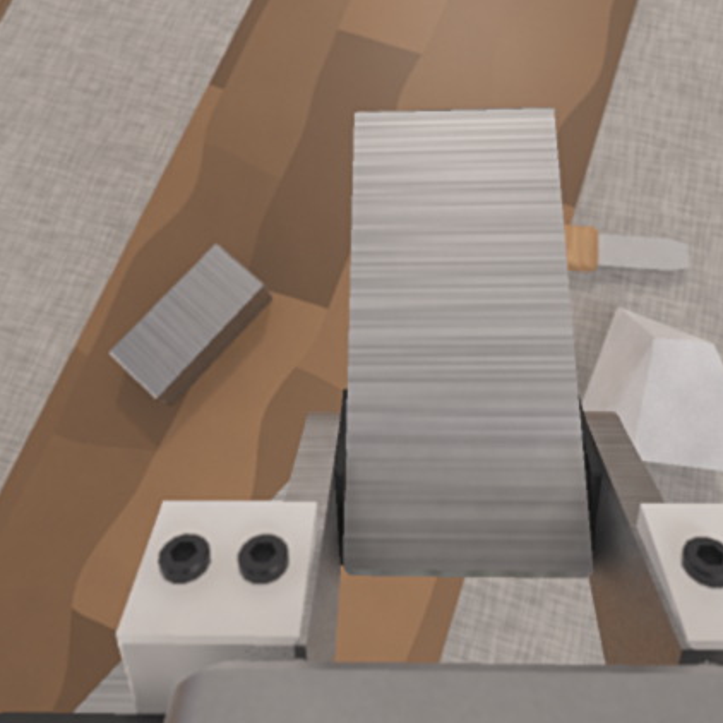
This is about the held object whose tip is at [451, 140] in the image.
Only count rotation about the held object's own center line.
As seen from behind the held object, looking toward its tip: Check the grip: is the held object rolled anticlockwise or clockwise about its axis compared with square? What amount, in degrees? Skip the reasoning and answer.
Anticlockwise, 1.7°
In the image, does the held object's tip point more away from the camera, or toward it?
Away
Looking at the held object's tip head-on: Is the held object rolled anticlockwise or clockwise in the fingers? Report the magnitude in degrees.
Clockwise, 1.7°
